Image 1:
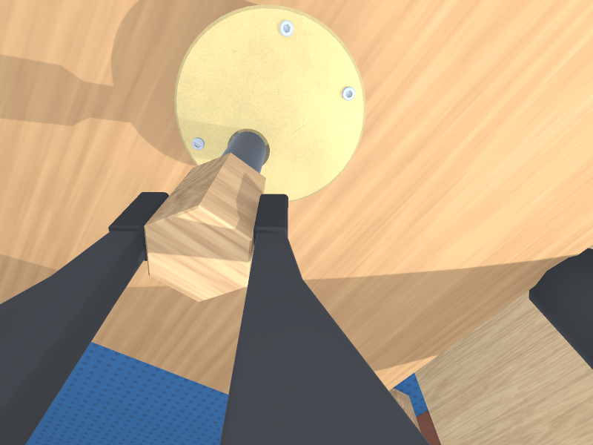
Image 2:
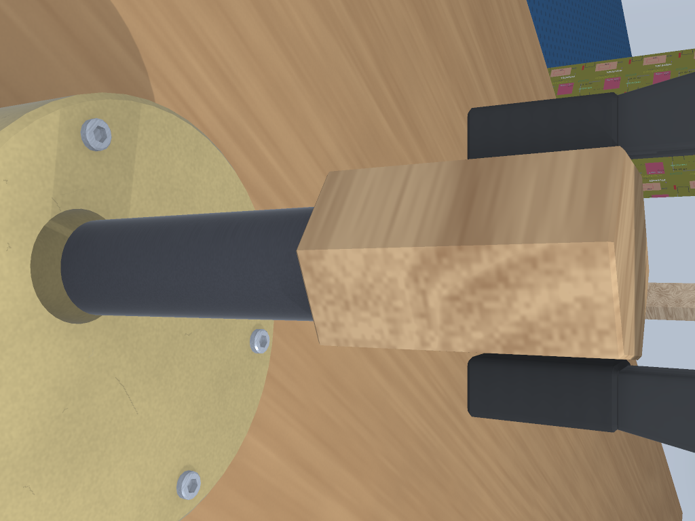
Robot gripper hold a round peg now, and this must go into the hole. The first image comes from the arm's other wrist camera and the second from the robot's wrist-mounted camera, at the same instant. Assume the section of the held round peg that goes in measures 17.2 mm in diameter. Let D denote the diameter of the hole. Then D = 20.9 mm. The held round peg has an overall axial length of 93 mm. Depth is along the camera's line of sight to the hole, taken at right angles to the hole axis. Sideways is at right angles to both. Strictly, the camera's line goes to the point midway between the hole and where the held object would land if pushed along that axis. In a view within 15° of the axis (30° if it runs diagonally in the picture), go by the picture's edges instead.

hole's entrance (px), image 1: (248, 150)
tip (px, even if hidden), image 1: (248, 148)
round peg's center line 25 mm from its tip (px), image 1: (241, 164)
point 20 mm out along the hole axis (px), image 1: (243, 163)
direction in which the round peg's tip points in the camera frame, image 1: [0.00, -0.48, 0.88]
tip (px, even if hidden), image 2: (92, 267)
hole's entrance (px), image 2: (81, 266)
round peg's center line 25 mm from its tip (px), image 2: (198, 265)
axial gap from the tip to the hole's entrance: 1.4 mm
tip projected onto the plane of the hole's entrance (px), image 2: (87, 267)
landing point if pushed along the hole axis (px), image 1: (249, 147)
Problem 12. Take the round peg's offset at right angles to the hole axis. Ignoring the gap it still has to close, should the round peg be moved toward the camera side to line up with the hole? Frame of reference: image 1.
No
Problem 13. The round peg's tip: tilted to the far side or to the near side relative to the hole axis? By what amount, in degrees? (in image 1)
1 degree to the far side
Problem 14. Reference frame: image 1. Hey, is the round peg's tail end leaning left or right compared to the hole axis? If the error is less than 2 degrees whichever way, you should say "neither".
neither
